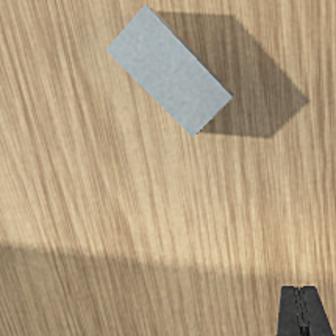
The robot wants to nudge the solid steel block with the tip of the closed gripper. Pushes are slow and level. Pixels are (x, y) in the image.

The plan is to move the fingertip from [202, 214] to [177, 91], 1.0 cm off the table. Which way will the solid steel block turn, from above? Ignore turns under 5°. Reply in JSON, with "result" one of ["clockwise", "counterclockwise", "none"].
{"result": "counterclockwise"}
